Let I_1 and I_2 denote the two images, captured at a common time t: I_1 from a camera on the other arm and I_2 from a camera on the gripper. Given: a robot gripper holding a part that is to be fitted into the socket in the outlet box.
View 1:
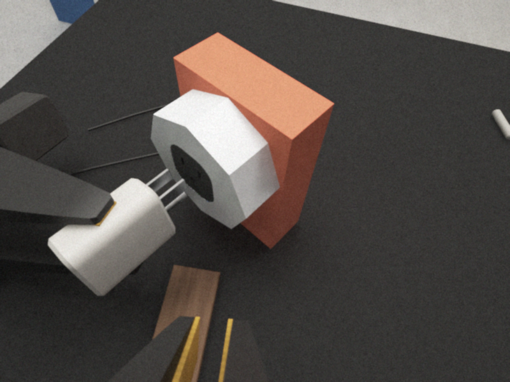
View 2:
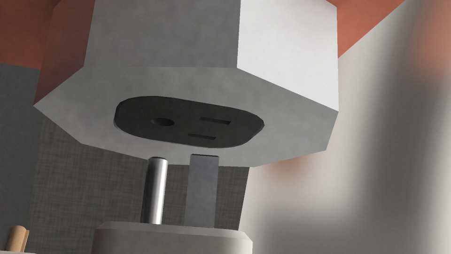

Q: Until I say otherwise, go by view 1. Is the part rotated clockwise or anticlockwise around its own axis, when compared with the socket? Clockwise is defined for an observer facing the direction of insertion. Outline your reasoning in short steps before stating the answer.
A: Across its leading end, its midline runs from (175, 173) to (185, 195)
Matched to the socket, that would run from (178, 175) to (183, 193)
So it's rolled about 15° anticlockwise
So: anticlockwise
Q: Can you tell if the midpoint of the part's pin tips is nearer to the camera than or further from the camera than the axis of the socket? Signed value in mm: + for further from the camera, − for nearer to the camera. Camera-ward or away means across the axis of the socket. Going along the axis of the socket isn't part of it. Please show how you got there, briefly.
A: View 1: leading end at (181, 185), socket at (192, 174)
View 2: leading end at (183, 160), socket at (187, 125)
Let g be the gap along the axis, d the offset away from view 1's camera, and s the offset downward in view 1
s ≈ 0.7 mm
In view 1 it looks 7.7 mm out along the axis: 0.95 g + 0.32 d = 7.7
In view 2 it looks -0.1 mm across the axis (right is positive): -0.74 d - 0.67 s = -0.1
Solving: g = 8.3 mm, d = -0.5 mm
So: -0.5
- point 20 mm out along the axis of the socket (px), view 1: (161, 198)
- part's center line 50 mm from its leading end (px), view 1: (96, 252)
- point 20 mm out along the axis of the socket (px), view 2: (179, 210)
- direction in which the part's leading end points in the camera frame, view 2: [0.07, -0.95, 0.32]
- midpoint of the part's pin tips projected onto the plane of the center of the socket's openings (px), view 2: (186, 126)
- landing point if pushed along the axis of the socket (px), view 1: (193, 175)
